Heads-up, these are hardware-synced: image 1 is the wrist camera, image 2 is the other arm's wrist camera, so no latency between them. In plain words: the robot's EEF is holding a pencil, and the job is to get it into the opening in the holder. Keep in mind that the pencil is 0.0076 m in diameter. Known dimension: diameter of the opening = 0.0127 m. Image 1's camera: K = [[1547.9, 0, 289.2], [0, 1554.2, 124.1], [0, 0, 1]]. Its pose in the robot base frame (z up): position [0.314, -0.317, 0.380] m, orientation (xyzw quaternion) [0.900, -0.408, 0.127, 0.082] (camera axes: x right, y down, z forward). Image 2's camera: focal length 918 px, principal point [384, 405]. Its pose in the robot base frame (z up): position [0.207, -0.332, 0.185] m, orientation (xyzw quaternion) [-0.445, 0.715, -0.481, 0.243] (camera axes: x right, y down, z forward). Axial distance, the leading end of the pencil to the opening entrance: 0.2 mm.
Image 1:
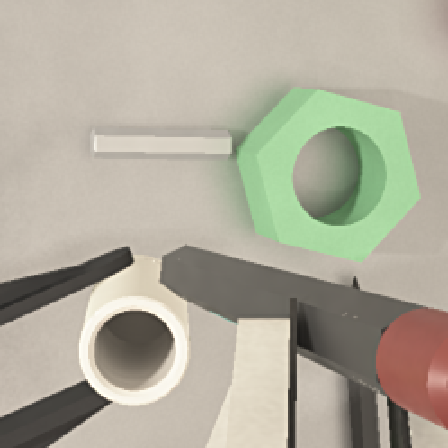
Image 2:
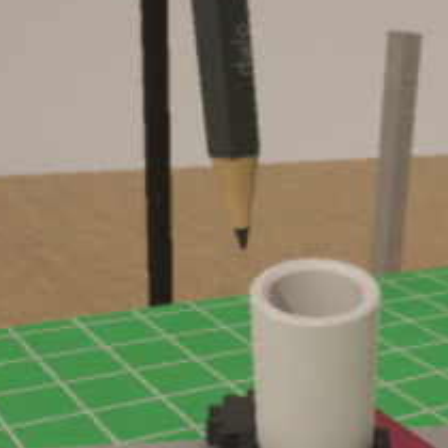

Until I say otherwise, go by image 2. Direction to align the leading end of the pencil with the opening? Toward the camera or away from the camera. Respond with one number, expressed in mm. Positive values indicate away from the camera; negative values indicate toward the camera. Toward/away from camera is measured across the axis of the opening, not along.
-10.6

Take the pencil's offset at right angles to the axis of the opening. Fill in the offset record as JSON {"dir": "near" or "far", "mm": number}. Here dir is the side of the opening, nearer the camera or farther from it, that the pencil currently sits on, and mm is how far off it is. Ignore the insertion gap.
{"dir": "far", "mm": 10.6}

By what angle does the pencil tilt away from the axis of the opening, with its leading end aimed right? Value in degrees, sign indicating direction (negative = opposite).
3

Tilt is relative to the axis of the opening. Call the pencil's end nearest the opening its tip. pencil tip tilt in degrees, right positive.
3

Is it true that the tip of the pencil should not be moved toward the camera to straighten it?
Yes

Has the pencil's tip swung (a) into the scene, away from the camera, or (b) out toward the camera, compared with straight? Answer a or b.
b
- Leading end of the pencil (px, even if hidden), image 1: [170, 266]
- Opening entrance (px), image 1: [134, 351]
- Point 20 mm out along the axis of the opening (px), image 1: [132, 384]
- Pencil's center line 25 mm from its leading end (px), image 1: [196, 276]
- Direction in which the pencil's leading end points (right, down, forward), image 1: [-0.22, 0.04, 0.97]
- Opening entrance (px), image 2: [315, 288]
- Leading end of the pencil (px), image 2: [243, 248]
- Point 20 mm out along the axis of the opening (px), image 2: [315, 140]
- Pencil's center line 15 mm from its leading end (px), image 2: [233, 138]
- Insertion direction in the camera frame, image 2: [-0.05, 0.79, 0.61]
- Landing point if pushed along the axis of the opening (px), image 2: [243, 250]
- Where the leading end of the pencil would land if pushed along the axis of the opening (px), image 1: [170, 266]

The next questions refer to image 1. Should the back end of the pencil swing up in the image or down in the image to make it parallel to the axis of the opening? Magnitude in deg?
7° down

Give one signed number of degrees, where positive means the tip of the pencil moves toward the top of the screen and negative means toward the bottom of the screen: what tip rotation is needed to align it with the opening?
7
